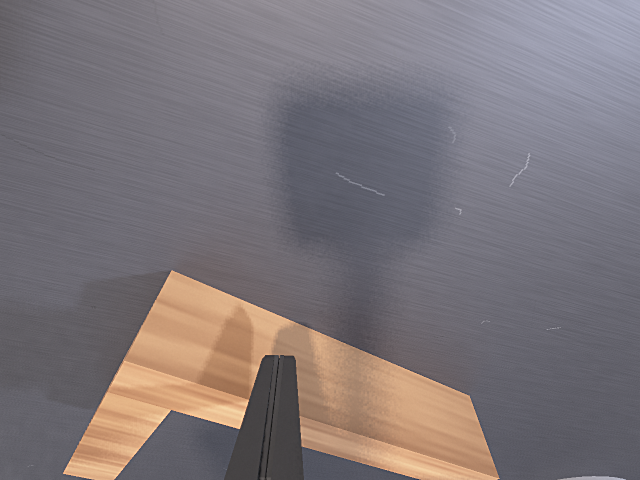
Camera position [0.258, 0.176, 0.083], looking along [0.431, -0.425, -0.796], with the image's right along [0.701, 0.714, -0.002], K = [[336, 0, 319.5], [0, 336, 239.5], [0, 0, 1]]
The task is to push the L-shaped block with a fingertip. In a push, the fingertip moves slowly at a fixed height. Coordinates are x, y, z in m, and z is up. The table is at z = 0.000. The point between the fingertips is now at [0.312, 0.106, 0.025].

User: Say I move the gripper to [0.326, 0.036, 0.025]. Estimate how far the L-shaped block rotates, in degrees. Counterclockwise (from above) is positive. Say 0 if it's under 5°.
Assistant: 36

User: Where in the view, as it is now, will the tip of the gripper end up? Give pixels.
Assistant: [191, 444]

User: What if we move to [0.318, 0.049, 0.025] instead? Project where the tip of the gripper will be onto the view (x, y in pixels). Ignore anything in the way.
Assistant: [191, 427]
